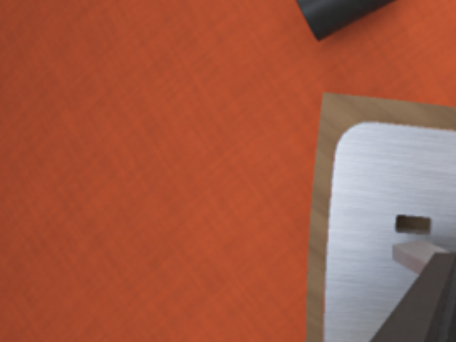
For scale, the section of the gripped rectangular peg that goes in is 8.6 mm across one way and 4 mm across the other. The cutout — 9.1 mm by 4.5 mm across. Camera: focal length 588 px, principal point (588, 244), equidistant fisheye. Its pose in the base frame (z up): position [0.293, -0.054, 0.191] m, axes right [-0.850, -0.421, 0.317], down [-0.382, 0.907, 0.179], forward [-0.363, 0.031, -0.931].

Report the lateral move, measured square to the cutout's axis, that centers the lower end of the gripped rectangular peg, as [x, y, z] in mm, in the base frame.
[0.5, -4.9, 0.0]
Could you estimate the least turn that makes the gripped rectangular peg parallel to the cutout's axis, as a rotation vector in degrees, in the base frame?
[-7, 21, 0]
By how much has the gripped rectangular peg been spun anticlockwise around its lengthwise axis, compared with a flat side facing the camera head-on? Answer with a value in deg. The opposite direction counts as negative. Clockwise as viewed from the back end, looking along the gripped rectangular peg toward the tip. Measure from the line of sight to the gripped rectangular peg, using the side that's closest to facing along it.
32
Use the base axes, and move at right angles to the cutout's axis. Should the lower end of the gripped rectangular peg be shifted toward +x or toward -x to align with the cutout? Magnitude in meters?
+x, 0.001 m
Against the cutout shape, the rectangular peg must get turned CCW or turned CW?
CW
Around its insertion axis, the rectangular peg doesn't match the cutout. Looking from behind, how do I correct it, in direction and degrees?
Clockwise by 8°
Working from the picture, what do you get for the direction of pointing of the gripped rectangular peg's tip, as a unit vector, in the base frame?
[0.35, 0.12, -0.93]
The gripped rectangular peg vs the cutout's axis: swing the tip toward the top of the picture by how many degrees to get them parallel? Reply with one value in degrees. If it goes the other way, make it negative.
-3
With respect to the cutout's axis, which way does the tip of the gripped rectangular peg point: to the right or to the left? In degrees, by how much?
Left, 22 degrees
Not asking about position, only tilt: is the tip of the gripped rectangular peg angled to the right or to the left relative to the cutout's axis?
Left
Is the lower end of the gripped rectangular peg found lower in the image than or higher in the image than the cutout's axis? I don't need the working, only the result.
Lower
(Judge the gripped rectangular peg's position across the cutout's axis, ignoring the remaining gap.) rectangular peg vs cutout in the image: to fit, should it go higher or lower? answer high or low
high
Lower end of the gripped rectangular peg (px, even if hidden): (408, 249)
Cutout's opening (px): (413, 224)
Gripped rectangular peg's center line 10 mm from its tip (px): (425, 259)
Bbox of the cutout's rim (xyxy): [394, 214, 432, 235]
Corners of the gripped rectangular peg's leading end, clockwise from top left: (393, 245), (422, 241), (422, 254), (393, 258)
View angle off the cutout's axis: 9 degrees
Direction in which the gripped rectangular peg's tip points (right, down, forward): [-0.64, -0.20, 0.74]
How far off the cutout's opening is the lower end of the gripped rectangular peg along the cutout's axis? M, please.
Hard to tell when looking along the axis: roughly 0.000 to 0.012 m. A side view would help.
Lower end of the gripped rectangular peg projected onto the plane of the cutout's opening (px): (407, 243)
